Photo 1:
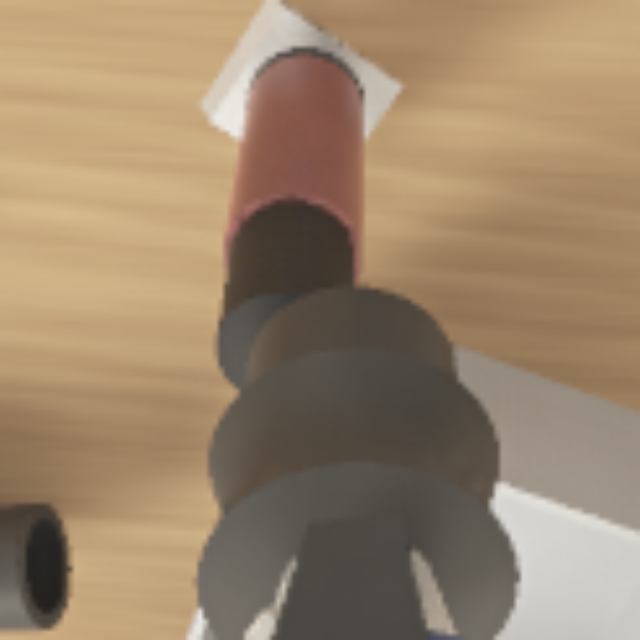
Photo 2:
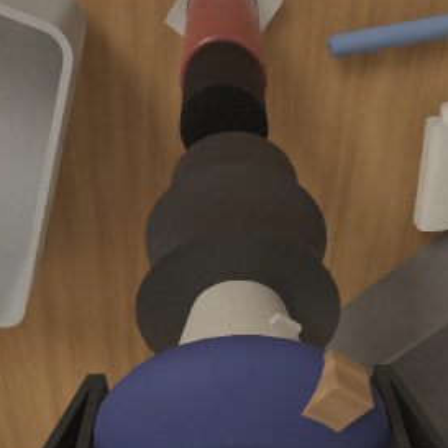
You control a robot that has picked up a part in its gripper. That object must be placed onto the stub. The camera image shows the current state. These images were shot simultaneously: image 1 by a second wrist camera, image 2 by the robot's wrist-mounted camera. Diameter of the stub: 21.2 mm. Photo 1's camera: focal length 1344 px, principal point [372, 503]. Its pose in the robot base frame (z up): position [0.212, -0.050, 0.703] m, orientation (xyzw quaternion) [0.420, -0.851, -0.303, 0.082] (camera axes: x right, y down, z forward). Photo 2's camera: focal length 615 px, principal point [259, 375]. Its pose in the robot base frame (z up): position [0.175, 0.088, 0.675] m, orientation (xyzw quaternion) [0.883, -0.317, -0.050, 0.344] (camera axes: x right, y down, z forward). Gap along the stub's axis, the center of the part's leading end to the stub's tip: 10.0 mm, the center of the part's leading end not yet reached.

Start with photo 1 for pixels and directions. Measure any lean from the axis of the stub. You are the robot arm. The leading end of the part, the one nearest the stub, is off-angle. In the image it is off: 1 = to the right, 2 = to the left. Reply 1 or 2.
2
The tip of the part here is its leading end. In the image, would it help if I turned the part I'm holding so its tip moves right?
Yes
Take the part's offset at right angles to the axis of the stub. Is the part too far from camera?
No
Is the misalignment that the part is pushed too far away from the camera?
No
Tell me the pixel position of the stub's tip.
[284, 352]
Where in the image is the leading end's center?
[351, 375]
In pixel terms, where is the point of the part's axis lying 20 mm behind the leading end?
[354, 461]
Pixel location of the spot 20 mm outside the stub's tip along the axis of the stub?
[277, 432]
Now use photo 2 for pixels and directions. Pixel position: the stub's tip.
[224, 130]
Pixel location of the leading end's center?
[234, 191]
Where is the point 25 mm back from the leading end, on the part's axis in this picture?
[236, 255]
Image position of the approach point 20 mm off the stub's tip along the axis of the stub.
[224, 171]
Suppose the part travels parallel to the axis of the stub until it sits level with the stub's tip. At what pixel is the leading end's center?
[234, 171]
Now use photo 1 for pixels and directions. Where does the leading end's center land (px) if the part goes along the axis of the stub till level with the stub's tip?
[352, 337]
